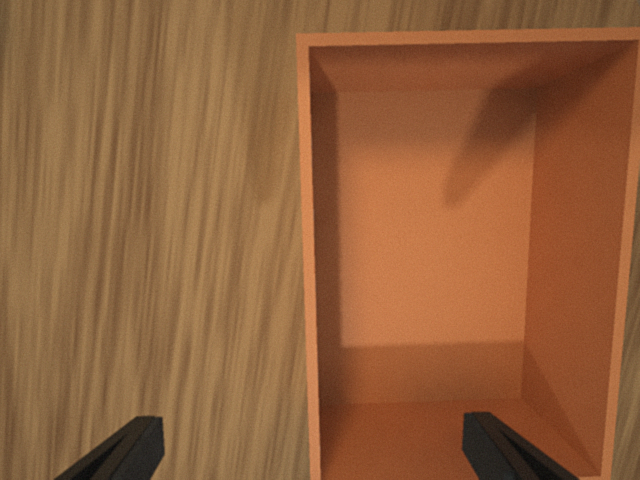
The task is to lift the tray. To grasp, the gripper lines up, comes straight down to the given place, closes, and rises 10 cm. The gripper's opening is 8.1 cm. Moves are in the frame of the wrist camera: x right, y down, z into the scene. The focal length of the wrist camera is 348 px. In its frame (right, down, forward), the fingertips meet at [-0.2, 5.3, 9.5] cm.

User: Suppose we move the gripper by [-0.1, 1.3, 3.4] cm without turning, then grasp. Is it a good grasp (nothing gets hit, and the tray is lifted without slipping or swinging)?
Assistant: No

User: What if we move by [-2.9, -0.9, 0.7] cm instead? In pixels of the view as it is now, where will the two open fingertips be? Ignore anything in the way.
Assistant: [75, 389] and [353, 385]

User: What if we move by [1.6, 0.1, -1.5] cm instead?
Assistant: [205, 476] and [555, 470]

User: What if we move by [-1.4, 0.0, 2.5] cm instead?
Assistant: [155, 394] and [391, 391]

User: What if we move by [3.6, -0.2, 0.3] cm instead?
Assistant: [299, 423] and [586, 419]
